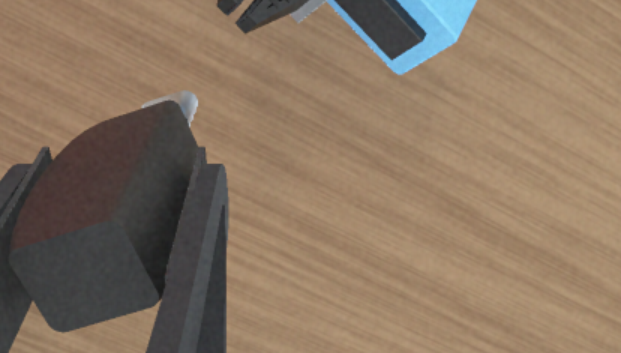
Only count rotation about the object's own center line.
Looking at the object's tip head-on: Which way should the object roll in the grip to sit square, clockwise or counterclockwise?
counterclockwise
